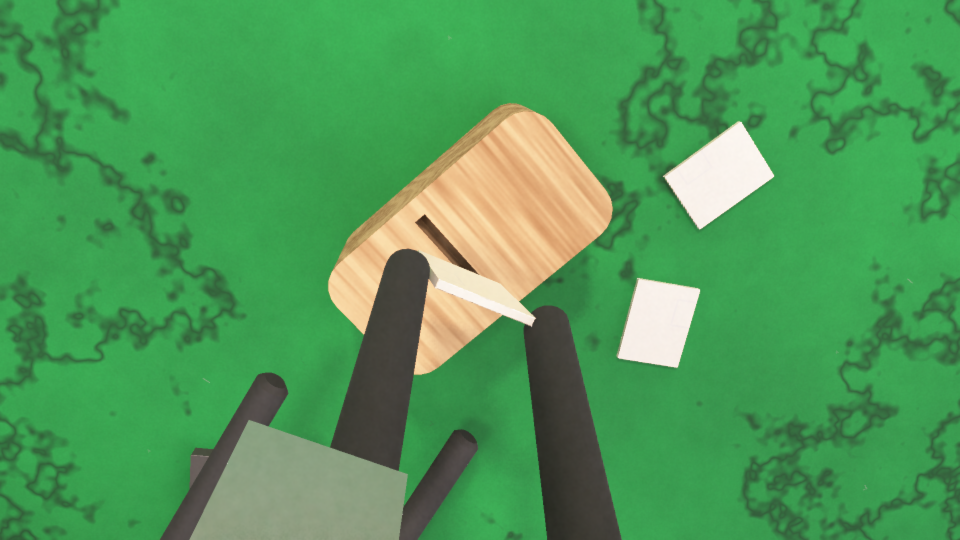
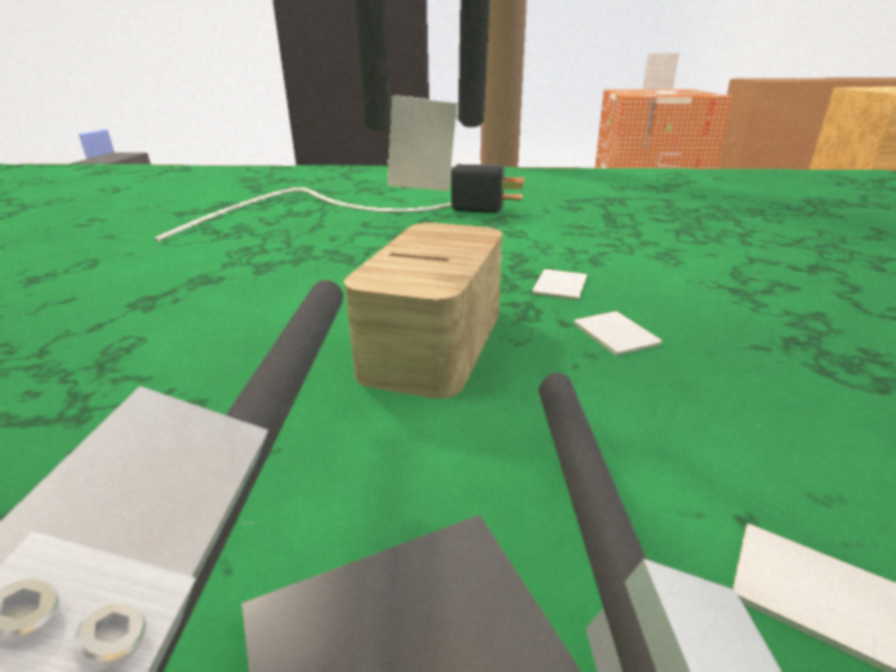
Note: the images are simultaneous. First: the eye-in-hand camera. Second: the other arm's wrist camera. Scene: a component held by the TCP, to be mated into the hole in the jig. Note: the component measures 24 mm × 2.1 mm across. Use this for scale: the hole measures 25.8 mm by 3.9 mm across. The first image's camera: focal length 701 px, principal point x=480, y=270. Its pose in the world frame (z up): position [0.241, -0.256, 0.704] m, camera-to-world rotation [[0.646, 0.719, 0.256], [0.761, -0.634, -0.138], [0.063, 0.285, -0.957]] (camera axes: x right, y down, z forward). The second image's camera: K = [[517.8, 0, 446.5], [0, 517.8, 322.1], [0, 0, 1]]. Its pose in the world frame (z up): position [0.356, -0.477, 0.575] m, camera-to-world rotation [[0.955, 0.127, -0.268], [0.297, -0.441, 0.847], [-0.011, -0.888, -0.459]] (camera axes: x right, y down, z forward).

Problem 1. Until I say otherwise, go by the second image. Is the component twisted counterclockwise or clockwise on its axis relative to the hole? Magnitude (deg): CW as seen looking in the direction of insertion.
24° counterclockwise
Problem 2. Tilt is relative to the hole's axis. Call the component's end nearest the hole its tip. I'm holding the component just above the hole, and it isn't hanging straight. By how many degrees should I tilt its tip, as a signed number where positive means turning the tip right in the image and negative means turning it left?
7°
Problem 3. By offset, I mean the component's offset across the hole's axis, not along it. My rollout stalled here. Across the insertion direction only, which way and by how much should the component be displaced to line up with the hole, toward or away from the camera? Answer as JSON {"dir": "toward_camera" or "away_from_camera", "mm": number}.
{"dir": "toward_camera", "mm": 2.5}
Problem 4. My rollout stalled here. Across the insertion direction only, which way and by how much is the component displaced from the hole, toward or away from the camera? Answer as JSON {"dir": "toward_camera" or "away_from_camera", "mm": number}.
{"dir": "away_from_camera", "mm": 2.5}
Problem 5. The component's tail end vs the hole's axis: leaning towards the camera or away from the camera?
Away
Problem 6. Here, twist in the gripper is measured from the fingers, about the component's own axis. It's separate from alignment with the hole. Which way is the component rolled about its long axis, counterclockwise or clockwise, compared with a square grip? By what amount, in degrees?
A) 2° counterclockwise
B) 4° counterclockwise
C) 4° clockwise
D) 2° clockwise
D
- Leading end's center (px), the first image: x=458, y=270
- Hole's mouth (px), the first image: x=448, y=250
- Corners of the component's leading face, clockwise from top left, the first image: x=418, y=249, x=500, y=283, x=496, y=290, x=414, y=257
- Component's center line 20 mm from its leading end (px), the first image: x=474, y=289
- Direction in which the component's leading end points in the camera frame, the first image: [-0.22, -0.22, 0.95]
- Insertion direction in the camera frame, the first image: [-0.06, -0.28, 0.96]
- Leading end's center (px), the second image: x=418, y=188
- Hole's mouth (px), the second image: x=418, y=257
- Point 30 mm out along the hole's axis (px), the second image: x=415, y=182
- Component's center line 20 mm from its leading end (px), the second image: x=422, y=133
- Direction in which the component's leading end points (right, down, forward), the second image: [-0.10, 0.94, 0.33]
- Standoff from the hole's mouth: 27.5 mm
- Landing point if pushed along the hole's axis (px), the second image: x=420, y=254
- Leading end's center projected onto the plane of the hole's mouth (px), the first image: x=455, y=244
